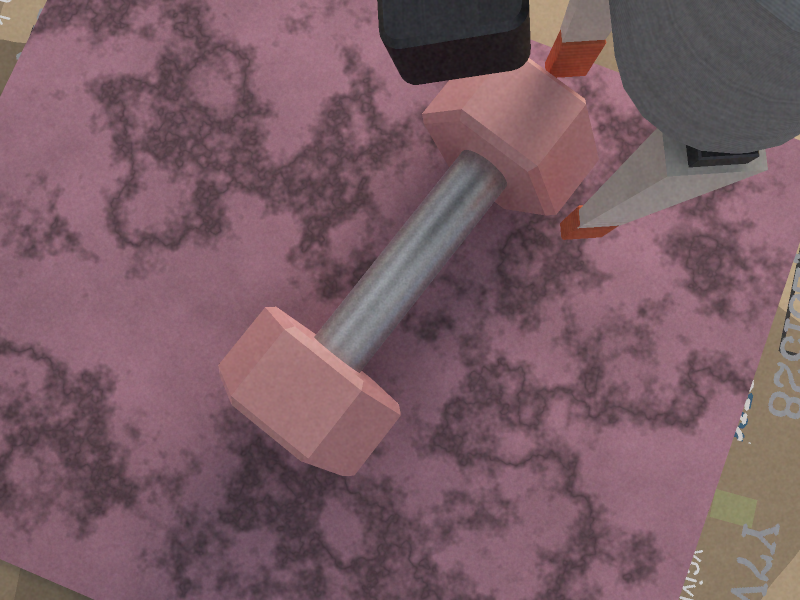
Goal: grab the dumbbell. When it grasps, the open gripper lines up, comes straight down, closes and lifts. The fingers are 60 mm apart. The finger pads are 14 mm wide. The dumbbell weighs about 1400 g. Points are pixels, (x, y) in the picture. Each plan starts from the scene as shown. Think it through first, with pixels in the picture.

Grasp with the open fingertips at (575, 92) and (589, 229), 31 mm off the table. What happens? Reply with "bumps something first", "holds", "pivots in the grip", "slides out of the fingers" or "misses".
Way in: clear.
The fingers overlap it by 30 mm from their tips.
They meet a corner or a slope.
That's too steep for friction to hold.
Answer: slides out of the fingers

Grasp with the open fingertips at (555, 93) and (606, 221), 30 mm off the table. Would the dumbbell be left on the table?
Way in: clear.
The fingers overlap it by 32 mm from their tips.
They meet a corner or a slope.
That's too steep for friction to hold.
Answer: Yes.
